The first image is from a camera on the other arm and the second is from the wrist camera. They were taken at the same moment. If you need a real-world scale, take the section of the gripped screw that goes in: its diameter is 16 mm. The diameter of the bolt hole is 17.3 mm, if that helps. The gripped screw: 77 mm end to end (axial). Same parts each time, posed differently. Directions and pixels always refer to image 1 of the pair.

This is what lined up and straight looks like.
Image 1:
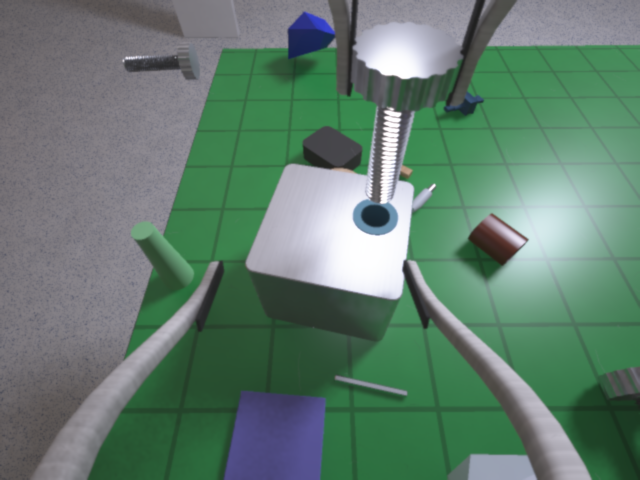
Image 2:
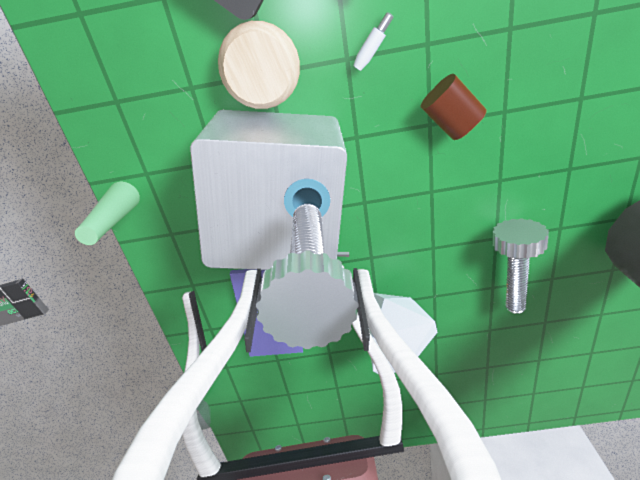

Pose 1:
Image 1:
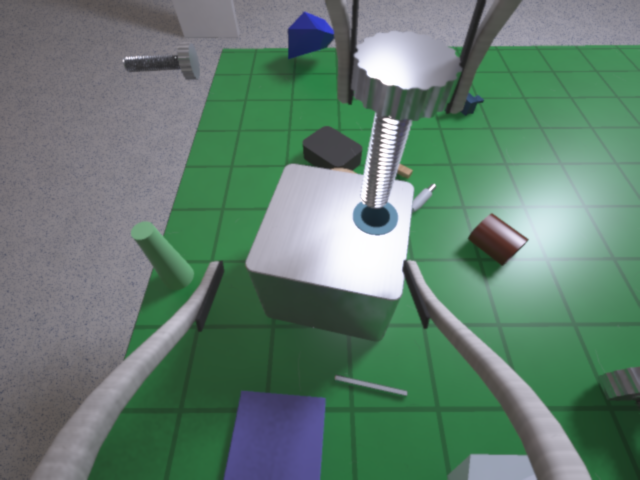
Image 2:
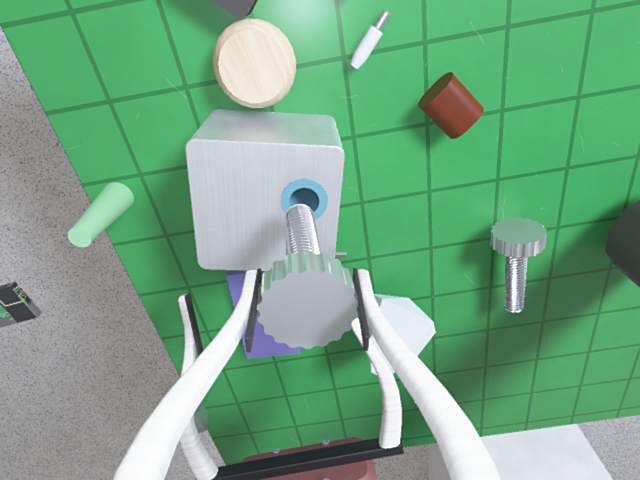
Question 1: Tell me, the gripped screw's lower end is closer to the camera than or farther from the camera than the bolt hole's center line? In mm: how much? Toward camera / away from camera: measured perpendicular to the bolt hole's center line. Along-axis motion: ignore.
closer, 1.0 mm
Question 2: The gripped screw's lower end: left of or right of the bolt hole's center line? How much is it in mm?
left, 2.5 mm
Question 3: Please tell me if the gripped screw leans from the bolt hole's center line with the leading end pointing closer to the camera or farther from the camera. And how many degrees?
0.0 deg
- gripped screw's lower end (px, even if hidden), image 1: [374, 197]
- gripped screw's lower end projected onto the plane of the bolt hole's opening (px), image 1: [370, 216]
